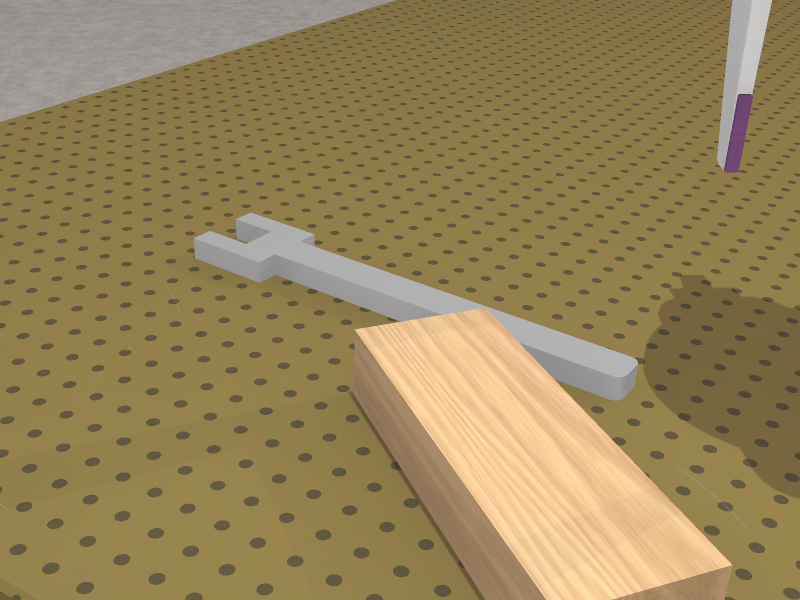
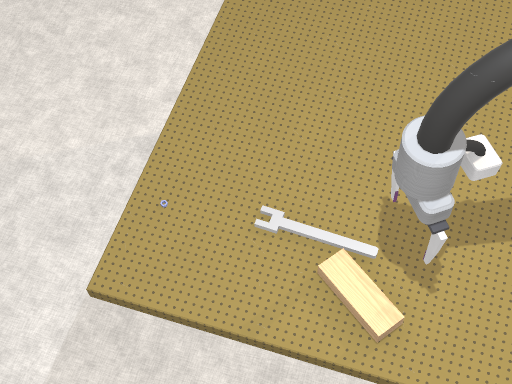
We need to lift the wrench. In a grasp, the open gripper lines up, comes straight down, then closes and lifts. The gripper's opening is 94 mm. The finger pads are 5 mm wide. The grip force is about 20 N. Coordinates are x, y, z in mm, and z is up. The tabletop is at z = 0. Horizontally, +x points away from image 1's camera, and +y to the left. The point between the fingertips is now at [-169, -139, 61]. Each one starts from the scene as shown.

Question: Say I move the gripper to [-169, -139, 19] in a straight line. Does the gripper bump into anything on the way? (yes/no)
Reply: no

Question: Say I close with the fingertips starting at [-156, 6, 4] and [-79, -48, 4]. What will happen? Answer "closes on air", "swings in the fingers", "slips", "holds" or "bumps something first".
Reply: holds

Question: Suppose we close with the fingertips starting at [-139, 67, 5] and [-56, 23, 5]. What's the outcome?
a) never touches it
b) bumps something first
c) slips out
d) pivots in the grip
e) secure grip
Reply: e

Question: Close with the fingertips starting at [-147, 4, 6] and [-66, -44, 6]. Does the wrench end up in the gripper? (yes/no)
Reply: yes

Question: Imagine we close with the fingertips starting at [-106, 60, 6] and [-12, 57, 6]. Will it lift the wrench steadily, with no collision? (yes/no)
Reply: no

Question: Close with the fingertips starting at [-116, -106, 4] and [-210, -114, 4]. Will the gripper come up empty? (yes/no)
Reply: yes

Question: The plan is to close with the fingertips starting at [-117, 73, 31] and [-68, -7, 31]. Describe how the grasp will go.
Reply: The fingers miss it, and close on air.

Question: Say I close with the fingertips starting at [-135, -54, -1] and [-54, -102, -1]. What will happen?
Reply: A finger hits the wrench on the way in.
